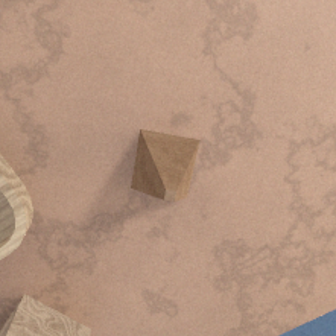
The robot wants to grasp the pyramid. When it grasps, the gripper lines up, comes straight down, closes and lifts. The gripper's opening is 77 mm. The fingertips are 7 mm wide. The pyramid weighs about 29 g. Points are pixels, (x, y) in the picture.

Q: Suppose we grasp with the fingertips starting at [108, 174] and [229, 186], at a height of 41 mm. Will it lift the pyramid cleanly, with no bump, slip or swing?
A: Yes
